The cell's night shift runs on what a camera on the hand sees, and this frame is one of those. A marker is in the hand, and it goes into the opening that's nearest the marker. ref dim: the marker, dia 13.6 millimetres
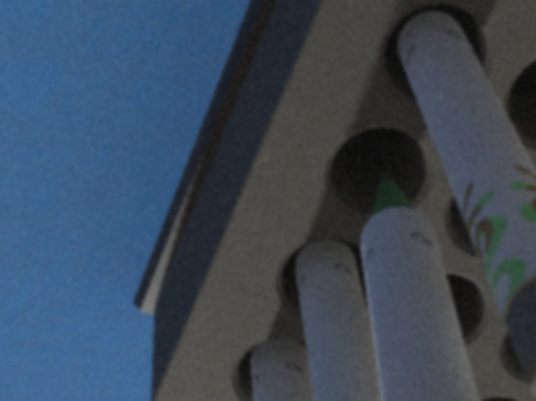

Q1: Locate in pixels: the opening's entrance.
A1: (379, 174)
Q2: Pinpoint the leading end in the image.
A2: (385, 175)
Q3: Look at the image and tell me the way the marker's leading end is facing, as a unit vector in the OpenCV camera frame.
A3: [-0.05, -0.47, 0.88]
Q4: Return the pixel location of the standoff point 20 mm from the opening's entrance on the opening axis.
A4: (393, 223)
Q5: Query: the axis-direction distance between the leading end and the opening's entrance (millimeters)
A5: 7 mm
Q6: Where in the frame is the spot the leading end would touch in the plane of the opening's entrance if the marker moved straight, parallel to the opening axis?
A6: (380, 159)
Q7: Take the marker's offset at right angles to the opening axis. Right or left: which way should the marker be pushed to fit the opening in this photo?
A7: It should be pushed to the left.
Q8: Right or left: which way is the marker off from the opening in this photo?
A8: It's off to the right.
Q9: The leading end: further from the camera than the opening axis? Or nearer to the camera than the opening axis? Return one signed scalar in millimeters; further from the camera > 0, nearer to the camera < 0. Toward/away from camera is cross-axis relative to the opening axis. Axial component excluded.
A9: -4
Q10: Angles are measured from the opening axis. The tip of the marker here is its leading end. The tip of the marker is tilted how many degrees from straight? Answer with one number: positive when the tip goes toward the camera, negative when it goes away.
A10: -5.7°
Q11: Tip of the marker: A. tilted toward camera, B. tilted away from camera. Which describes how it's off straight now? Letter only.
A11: B
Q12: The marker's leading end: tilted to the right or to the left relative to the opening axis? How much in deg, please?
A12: right, 2.2 degrees
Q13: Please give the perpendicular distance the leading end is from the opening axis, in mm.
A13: 4 mm
